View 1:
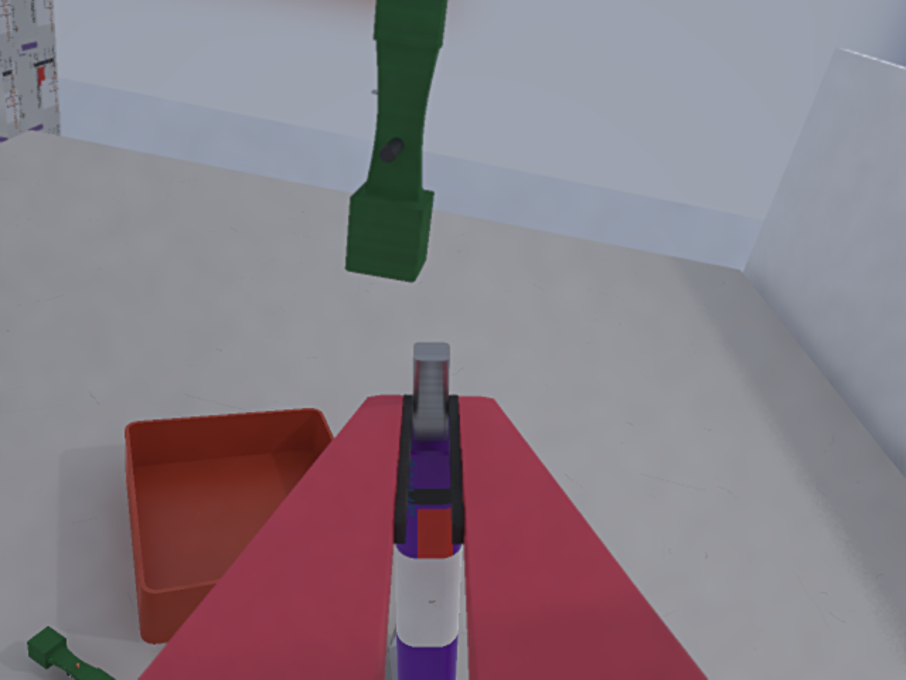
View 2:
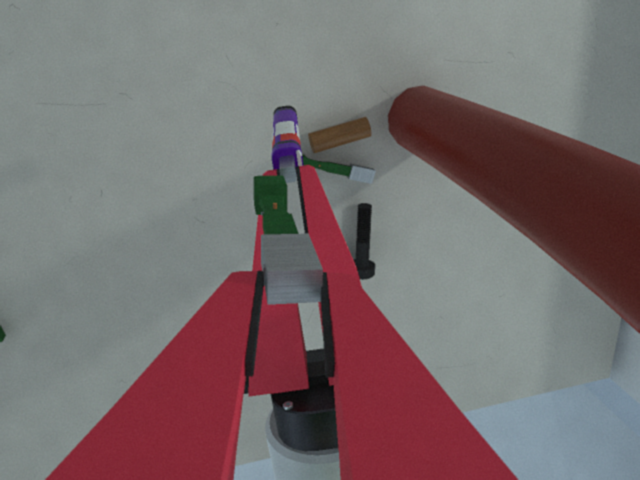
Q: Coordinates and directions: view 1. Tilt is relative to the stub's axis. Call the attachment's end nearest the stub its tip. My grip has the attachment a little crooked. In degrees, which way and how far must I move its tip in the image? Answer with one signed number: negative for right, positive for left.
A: -6.0°

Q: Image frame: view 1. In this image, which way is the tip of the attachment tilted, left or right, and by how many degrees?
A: Left, 6.0 degrees

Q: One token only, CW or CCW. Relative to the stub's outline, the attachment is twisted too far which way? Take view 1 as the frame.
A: CW

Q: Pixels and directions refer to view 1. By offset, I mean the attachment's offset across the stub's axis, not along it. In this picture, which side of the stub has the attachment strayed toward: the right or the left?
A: It has strayed toward the left.

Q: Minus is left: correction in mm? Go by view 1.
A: 8.4 mm

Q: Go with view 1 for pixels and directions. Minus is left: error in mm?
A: -8.4 mm

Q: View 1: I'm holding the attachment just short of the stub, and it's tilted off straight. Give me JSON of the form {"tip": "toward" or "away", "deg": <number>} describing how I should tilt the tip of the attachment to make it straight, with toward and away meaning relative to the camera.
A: {"tip": "away", "deg": 1.9}

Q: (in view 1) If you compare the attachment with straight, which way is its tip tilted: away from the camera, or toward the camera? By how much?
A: Toward the camera, 1.9 degrees

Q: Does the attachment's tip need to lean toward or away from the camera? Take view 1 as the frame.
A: It needs to lean away from the camera.
